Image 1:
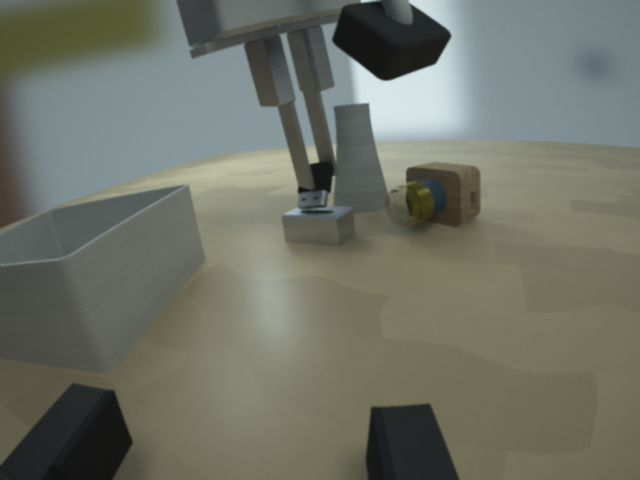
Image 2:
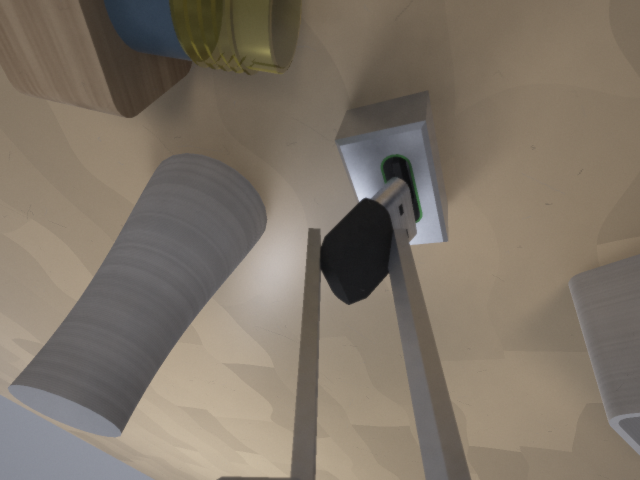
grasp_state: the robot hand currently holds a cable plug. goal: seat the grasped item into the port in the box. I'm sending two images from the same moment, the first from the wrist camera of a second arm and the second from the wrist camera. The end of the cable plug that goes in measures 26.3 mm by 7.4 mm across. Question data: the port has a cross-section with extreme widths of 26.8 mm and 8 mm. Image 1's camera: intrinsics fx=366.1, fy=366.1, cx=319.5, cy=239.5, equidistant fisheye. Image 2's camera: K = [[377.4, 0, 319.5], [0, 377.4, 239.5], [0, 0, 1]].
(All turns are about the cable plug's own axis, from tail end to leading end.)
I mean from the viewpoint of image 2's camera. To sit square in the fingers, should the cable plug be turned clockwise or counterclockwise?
Clockwise
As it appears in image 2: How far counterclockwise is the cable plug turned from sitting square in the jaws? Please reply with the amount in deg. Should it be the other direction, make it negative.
22
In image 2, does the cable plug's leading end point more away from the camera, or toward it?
Away
